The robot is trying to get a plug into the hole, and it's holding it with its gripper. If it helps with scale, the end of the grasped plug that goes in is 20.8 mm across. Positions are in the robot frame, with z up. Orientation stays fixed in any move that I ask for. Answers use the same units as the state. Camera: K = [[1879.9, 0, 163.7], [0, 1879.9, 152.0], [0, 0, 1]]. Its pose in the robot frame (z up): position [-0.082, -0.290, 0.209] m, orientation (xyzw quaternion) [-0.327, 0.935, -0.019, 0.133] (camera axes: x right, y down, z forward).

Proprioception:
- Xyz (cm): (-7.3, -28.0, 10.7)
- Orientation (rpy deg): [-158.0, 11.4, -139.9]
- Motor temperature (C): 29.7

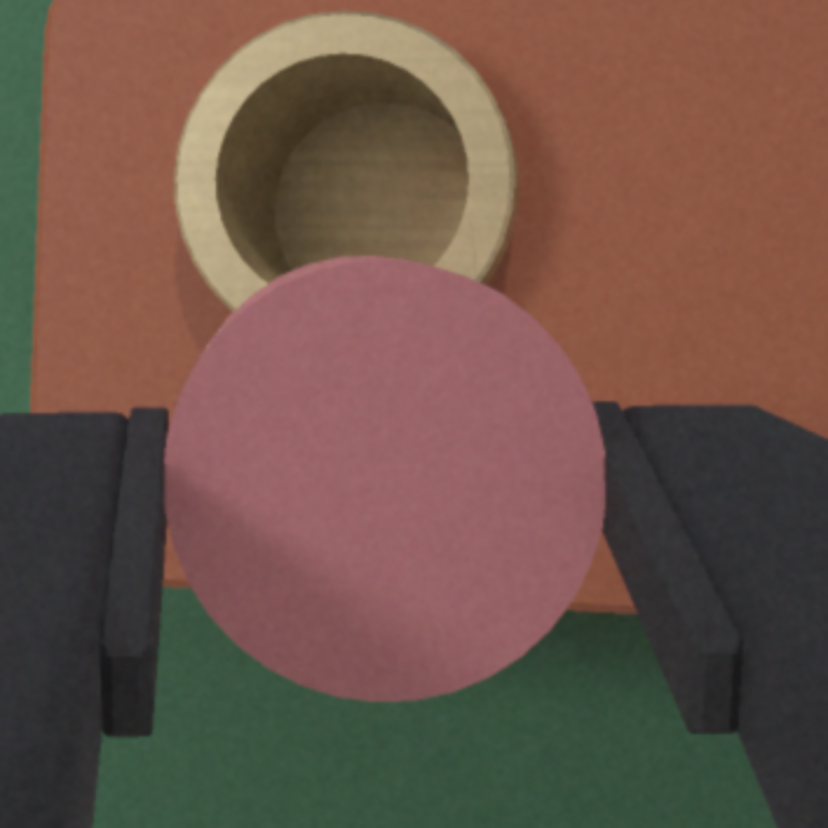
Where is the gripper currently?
(-7.3, -28.0, 10.7)
